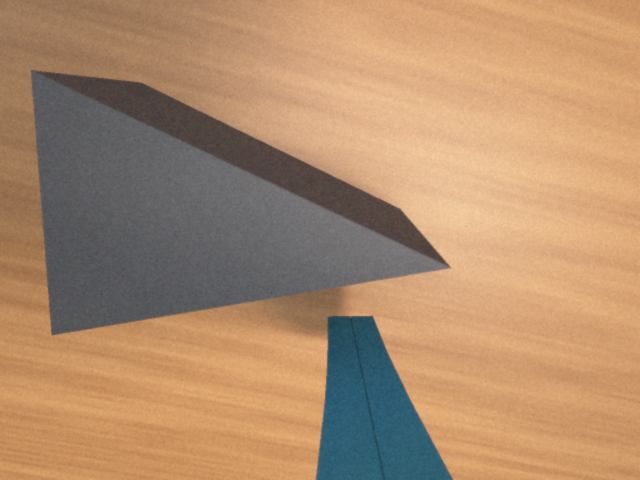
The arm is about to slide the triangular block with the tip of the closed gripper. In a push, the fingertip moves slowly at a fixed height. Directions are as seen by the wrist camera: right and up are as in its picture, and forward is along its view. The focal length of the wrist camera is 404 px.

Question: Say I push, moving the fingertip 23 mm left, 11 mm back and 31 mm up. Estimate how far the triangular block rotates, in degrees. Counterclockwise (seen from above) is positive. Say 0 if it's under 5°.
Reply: 8

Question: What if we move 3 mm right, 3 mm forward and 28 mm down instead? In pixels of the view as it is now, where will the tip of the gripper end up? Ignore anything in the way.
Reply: (360, 449)
